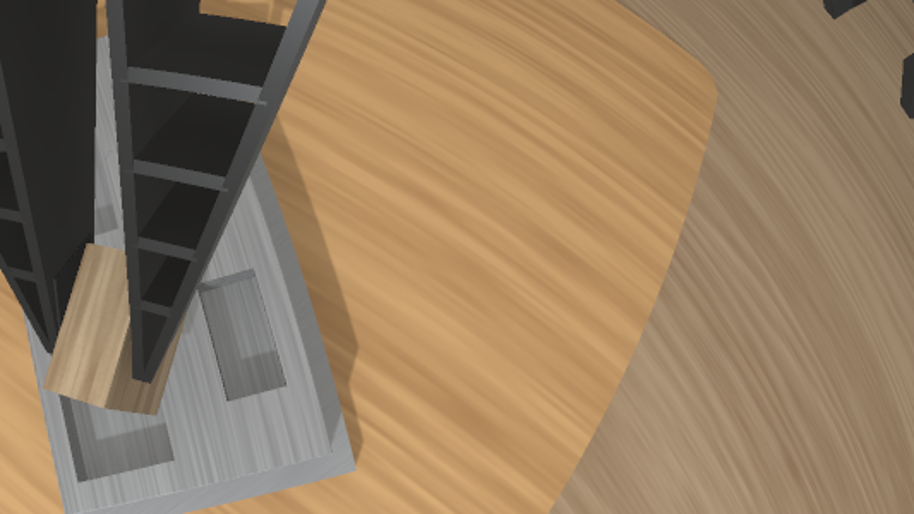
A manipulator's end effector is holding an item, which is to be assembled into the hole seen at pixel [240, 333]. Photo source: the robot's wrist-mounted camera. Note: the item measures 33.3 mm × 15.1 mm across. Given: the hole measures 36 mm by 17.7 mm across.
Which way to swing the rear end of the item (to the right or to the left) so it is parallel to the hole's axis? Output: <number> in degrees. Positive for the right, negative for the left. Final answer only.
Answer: +6

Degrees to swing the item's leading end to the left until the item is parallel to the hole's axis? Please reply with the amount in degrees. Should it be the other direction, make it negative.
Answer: +6

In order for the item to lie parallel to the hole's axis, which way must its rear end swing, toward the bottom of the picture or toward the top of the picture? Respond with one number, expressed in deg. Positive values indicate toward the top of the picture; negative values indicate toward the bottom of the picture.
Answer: +1

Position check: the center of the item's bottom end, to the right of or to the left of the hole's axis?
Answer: Left

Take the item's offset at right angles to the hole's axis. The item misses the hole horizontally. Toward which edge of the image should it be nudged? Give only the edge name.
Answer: right

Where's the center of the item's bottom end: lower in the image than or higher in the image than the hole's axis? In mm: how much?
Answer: 6.0 mm lower

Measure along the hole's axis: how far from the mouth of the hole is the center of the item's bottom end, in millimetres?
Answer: Hard to tell from nearly end-on: about 3 to 22 mm. A side view would settle it.

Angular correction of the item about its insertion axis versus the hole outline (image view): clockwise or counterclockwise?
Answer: counterclockwise

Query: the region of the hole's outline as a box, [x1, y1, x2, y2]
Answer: [196, 268, 286, 401]

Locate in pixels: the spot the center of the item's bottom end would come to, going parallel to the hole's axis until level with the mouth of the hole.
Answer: (161, 357)

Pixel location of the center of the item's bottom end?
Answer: (148, 347)

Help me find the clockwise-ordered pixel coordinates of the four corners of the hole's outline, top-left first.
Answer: (196, 284), (253, 268), (286, 385), (227, 401)

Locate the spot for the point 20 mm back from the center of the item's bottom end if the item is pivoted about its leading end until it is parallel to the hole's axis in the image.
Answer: (130, 333)

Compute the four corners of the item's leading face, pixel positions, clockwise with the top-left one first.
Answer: (140, 282), (192, 294), (156, 415), (105, 399)

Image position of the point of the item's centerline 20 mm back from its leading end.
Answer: (122, 335)
